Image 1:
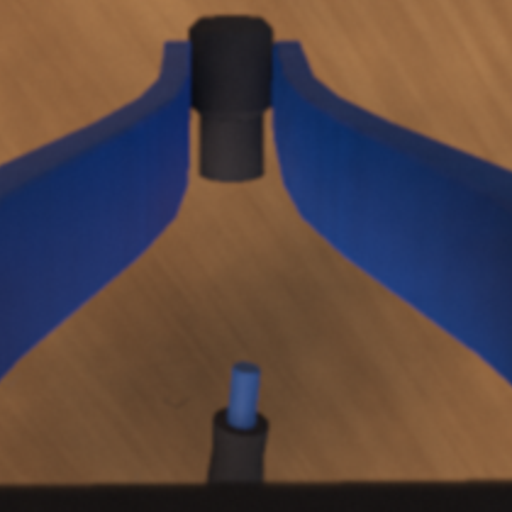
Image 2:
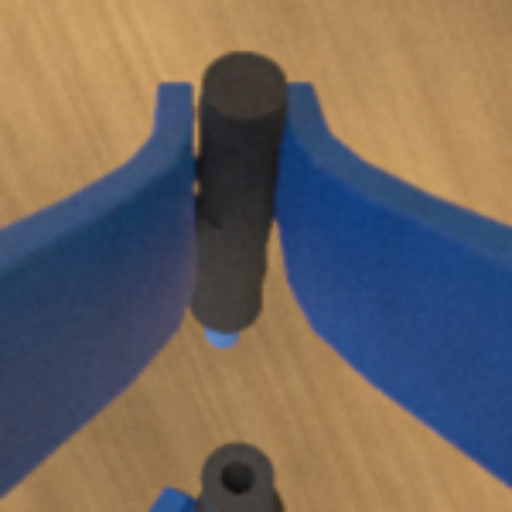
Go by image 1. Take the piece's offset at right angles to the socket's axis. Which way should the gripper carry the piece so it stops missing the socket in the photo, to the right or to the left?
It should carry it to the left.
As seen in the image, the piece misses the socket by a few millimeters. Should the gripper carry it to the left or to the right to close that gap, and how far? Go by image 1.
To the left, 2.0 mm
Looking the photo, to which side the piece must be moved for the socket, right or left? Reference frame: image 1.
Left
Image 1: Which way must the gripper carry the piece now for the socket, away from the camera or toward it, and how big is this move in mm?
Toward the camera, 1.4 mm.
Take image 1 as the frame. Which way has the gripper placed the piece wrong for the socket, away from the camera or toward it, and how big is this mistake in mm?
Away from the camera, 1.4 mm.
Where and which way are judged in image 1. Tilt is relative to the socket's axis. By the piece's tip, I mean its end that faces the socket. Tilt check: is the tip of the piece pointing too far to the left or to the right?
right
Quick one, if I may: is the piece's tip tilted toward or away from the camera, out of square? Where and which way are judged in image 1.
Away
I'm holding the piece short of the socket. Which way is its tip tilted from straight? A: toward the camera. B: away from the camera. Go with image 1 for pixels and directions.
B
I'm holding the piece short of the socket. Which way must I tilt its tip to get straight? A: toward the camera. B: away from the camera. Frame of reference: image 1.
A
